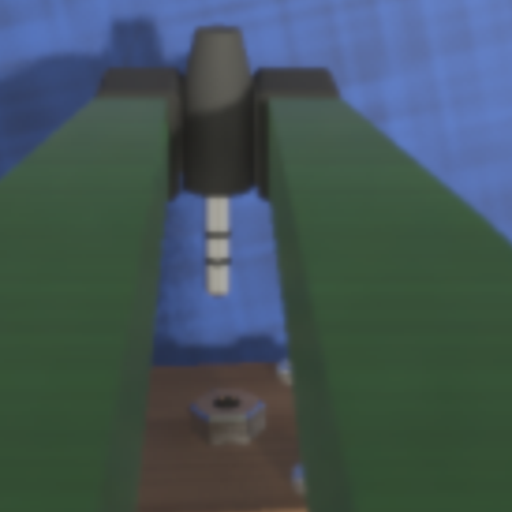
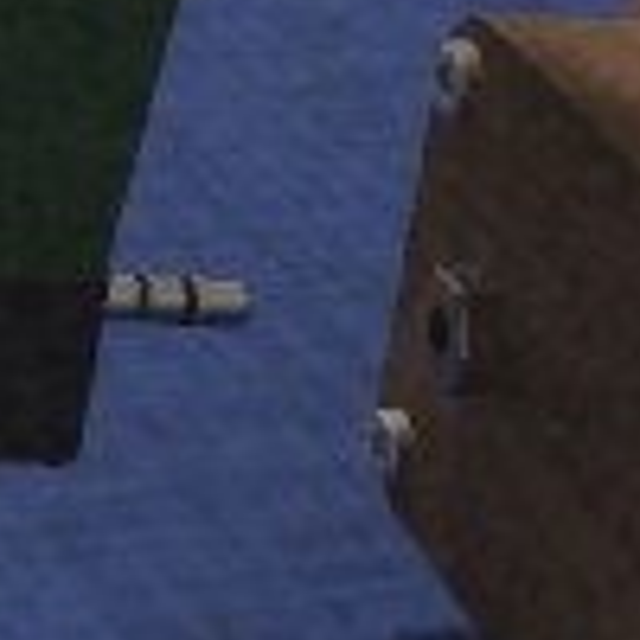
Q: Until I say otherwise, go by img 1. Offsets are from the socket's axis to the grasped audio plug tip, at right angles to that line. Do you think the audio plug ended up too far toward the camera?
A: Yes
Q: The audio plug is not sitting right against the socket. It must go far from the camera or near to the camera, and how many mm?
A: Far from the camera, by 2 mm.
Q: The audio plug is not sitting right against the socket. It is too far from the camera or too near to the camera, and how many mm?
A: Too near to the camera, by 2 mm.
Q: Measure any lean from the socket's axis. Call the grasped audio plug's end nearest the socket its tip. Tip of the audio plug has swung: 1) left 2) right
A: 1
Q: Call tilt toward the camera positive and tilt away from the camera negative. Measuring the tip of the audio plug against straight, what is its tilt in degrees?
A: -2°
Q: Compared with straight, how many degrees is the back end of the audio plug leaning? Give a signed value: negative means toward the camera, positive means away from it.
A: -2°
